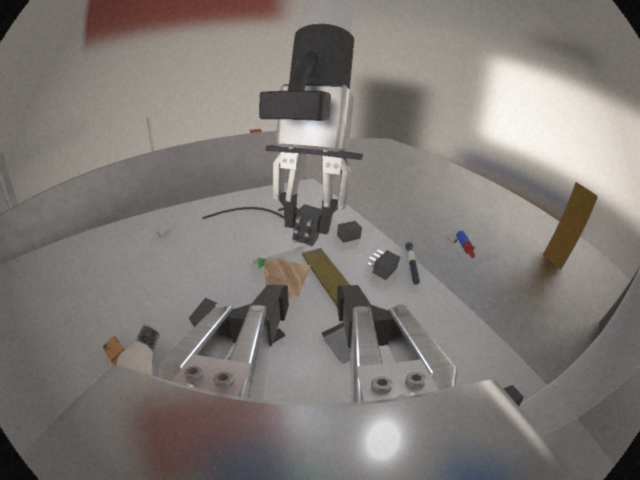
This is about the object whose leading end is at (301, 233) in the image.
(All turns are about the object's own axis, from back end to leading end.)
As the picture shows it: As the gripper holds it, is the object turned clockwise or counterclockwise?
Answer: Clockwise
